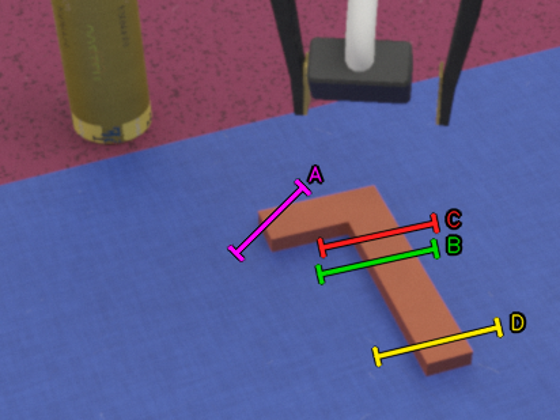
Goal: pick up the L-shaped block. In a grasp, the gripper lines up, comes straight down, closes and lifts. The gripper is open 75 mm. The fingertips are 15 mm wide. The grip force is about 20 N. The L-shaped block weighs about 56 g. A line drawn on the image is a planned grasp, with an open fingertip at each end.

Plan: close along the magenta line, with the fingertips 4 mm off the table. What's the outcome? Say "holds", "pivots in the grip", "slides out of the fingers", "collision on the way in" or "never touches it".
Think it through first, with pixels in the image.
Open fingertips: (236, 253) and (302, 187)
Way in: clear.
The fingers overlap it by 6 mm from their tips.
They meet a corner or a slope.
That's too steep for friction to hold.
Answer: slides out of the fingers
